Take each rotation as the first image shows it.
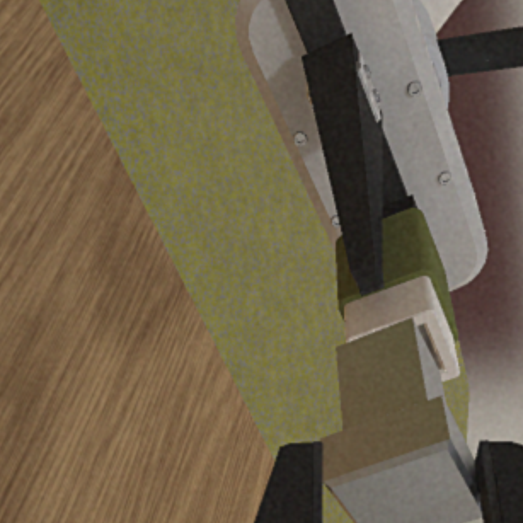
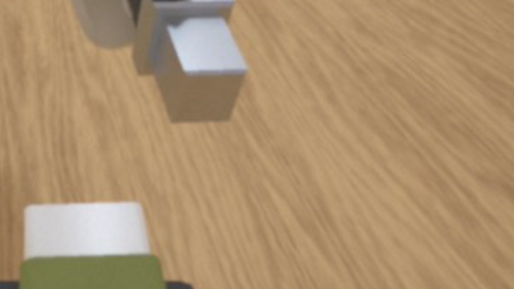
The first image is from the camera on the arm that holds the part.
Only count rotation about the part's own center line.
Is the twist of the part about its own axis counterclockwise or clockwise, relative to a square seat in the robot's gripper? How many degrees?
Counterclockwise, 25 degrees
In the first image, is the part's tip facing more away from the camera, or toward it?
Away
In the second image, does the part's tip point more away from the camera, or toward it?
Toward
